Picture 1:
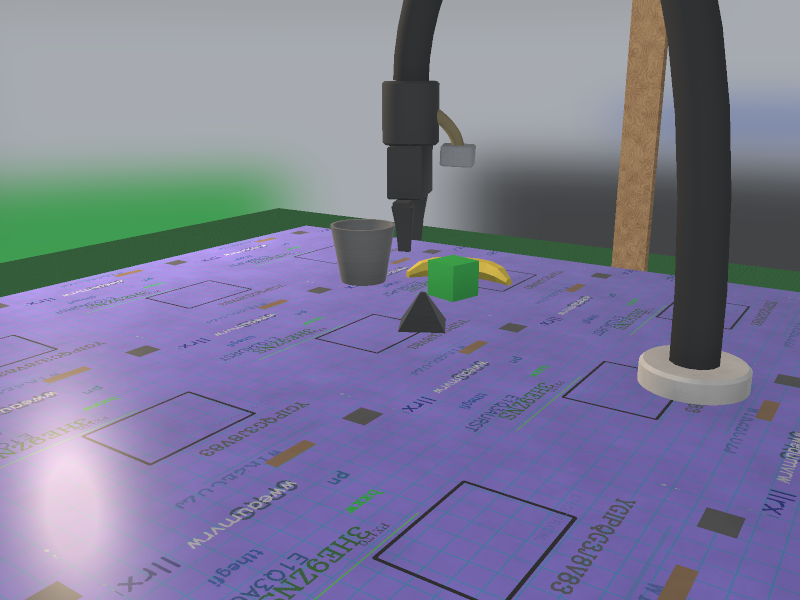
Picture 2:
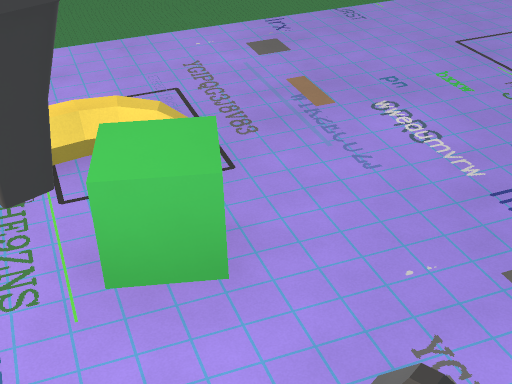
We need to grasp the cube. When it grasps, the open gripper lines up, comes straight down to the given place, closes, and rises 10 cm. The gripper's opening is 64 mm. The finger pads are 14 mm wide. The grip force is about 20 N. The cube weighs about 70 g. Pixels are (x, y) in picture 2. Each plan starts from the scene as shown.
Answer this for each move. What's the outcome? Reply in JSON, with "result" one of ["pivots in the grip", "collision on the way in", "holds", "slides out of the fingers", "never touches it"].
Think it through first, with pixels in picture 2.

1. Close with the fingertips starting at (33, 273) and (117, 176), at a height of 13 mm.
Way in: clear.
The fingers overlap it by 30 mm from their tips.
They meet a corner or a slope.
That's too steep for friction to hold.
Answer: {"result": "slides out of the fingers"}

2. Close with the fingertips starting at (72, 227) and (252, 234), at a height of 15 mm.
Way in: clear.
The fingers overlap it by 27 mm from their tips.
Width at the pads: 45 mm
Once gripped, the pads press on it about 5° from head-on.
Weight: about 70 g
Center of mass: (162, 199), 13 mm horizontally from the middle of where it's gripped
The pads can hold that.
Answer: {"result": "holds"}

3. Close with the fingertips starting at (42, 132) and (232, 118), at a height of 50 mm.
Way in: clear.
Between the pads: nothing. They close 7 mm short of it.
Answer: {"result": "never touches it"}

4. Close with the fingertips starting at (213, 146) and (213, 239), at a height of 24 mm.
Way in: clear.
The fingers overlap it by 19 mm from their tips.
Width at the pads: 42 mm
Once gripped, the pads press on it head-on.
Weight: about 70 g
Center of mass: (162, 199), 19 mm horizontally from the middle of where it's gripped
The pads can hold that.
Answer: {"result": "holds"}

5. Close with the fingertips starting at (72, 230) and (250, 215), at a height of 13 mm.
Way in: clear.
The fingers overlap it by 30 mm from their tips.
Width at the pads: 42 mm
Once gripped, the pads press on it head-on.
Weight: about 70 g
Center of mass: (162, 199), 2 mm horizontally from the middle of where it's gripped
The pads can hold that.
Answer: {"result": "holds"}
